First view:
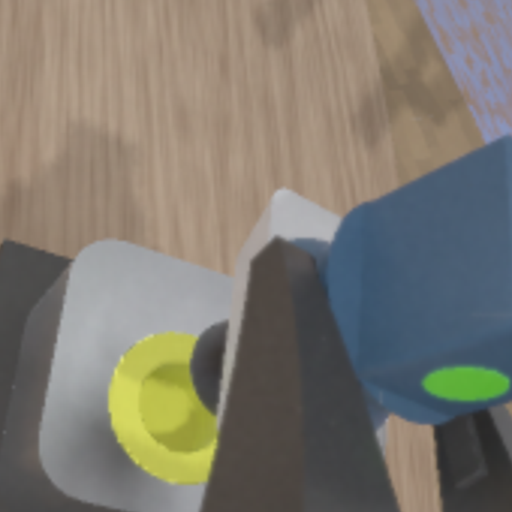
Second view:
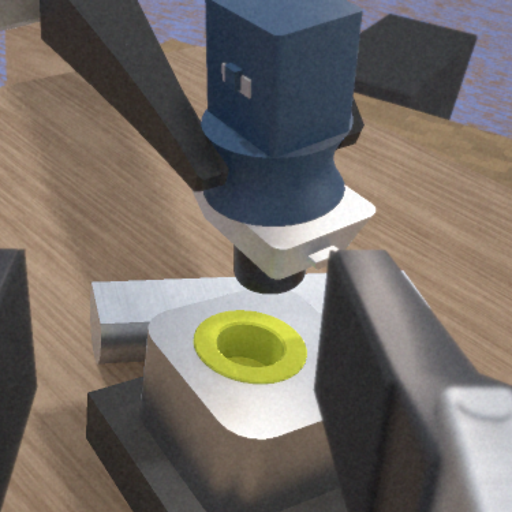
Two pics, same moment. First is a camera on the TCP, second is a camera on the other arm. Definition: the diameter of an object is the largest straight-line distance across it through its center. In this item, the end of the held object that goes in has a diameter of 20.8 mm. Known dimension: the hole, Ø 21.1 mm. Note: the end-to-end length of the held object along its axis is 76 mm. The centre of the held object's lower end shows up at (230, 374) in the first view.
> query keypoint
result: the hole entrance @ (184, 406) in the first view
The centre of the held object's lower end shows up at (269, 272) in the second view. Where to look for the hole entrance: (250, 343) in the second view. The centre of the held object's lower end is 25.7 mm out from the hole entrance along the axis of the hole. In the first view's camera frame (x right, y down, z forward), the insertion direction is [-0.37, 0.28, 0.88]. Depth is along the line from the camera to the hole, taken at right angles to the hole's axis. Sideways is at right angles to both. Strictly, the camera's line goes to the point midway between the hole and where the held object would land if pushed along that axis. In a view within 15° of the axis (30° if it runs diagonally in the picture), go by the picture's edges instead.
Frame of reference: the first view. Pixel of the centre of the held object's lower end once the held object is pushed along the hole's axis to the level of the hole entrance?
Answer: (176, 405)
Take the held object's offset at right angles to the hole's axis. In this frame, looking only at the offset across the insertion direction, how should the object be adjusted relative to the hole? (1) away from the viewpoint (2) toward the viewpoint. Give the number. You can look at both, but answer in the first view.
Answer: 1
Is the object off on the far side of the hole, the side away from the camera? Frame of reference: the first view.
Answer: No
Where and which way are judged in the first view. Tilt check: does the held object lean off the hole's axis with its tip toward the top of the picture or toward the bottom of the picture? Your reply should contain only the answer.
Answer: Up
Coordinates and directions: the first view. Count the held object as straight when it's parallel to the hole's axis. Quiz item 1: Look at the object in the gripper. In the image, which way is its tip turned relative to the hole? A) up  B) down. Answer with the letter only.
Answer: A
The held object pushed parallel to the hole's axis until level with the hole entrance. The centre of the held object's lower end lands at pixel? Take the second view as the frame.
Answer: (255, 341)
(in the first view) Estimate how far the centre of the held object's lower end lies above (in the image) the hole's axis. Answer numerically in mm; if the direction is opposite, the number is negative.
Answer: 1.0
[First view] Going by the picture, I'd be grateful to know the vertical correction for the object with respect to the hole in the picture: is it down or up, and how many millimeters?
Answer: Down, 1.0 mm
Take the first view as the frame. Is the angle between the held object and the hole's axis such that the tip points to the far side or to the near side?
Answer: Near side
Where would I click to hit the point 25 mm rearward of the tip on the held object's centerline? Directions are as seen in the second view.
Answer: (272, 199)
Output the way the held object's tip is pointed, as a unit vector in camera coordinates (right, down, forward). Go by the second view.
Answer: [0.07, 0.71, 0.70]
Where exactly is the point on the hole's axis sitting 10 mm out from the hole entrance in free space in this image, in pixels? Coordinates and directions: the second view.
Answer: (255, 317)
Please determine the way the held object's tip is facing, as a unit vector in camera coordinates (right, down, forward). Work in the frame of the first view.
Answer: [-0.51, 0.22, 0.83]
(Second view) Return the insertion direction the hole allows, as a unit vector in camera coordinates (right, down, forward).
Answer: [-0.07, 0.76, 0.65]
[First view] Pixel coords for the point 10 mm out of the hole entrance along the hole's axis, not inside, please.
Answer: (203, 395)
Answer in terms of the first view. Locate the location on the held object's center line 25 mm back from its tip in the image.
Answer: (315, 344)
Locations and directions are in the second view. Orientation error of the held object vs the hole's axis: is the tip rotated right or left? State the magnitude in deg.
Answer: 7° right
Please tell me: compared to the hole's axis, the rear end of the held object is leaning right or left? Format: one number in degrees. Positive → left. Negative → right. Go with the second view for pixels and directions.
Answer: 7
